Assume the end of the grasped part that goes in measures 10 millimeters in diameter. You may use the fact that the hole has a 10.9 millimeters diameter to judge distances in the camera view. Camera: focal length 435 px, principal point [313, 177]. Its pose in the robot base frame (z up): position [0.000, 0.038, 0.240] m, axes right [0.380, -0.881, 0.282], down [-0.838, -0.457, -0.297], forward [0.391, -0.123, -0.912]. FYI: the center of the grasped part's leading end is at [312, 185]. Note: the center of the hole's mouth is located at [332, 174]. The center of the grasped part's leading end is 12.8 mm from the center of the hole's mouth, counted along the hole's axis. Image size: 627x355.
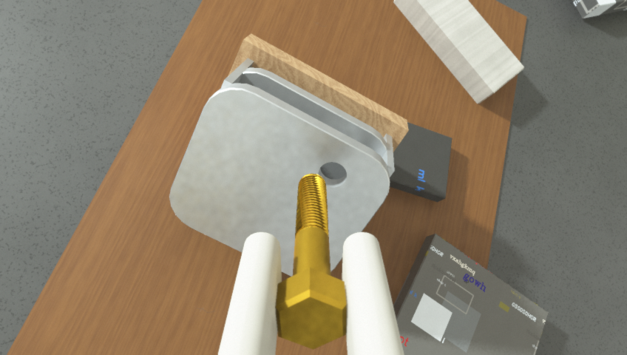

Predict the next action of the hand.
Tilt the grasped part's rear end 6.9° to the left and 3.1° further from the camera, pivoting on its tip. Move the grasped part 0.0064 m to the right and 0.0012 m further from the camera. Then guide it straight in.
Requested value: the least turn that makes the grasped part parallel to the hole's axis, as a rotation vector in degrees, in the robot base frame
[-3, -5, -4]
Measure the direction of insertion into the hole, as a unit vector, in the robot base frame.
[0.79, 0.00, -0.61]
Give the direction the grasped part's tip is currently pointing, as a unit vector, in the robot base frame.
[0.73, 0.10, -0.68]
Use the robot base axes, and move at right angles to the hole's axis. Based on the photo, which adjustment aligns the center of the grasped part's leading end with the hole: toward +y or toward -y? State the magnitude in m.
0.0064 m -y
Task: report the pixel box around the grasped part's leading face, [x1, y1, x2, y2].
[298, 173, 325, 197]
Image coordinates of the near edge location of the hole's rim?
[335, 162]
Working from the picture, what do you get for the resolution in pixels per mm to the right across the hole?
2.6
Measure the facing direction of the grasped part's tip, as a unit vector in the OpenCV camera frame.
[0.00, -0.46, 0.89]
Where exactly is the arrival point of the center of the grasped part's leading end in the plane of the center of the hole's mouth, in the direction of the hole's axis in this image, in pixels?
[316, 168]
